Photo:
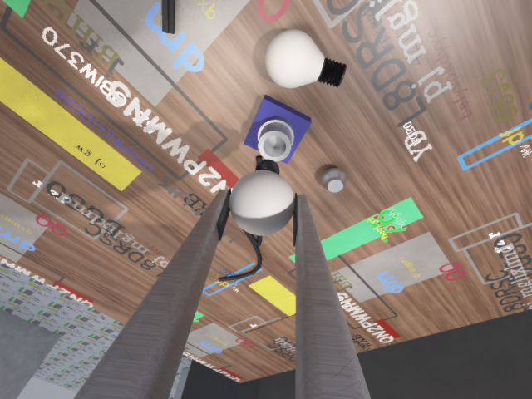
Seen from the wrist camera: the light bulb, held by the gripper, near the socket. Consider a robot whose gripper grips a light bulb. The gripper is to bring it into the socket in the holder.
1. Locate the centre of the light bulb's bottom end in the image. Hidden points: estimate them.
(267, 169)
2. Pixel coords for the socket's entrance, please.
(274, 146)
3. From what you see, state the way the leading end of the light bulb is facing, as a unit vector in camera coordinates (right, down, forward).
[0.08, -0.59, 0.80]
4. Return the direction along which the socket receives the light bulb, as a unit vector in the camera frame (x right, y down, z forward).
[0.08, -0.59, 0.80]
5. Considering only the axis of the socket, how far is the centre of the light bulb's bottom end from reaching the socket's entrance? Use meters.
0.0324 m
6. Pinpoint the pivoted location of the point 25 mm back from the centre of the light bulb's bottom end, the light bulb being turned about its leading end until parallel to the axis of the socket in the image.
(264, 189)
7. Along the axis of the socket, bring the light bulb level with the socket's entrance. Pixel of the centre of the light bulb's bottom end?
(271, 149)
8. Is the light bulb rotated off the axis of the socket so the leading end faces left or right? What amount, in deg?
0 degrees
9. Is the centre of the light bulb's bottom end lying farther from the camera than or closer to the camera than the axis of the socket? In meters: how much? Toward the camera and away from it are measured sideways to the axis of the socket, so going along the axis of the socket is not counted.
0.0023 m farther
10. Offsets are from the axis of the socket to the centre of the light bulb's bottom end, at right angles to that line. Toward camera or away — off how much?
2.3 mm away from the camera.
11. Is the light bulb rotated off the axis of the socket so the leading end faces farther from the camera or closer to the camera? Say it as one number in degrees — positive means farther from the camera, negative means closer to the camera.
0
